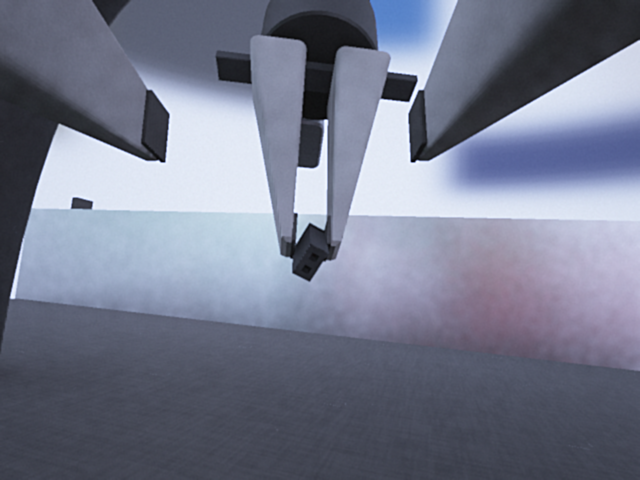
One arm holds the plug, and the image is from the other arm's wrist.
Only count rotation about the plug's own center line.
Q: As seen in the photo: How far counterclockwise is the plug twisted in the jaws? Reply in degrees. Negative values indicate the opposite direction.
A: -25
